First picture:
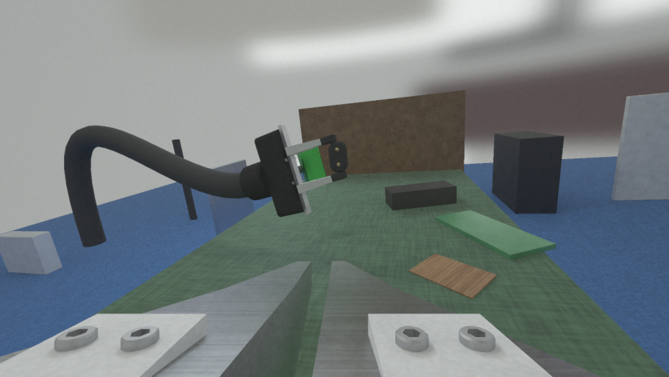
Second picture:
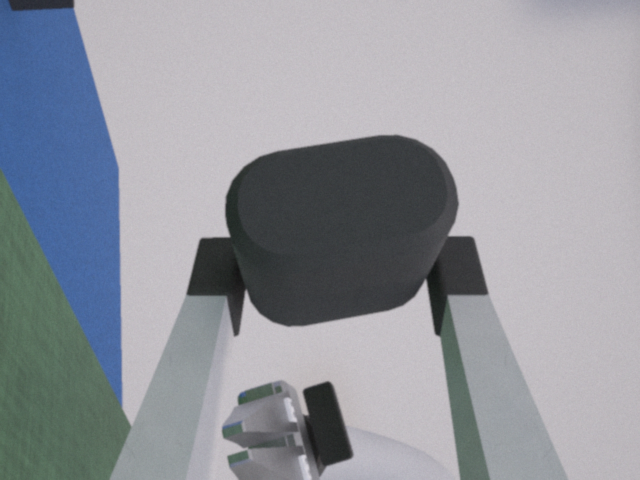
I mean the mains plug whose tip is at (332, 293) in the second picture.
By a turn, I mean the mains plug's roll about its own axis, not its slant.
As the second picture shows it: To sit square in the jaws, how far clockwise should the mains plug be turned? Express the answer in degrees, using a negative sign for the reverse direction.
11
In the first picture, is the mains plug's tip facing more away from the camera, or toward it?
Toward
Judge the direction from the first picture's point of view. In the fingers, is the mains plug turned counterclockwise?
No
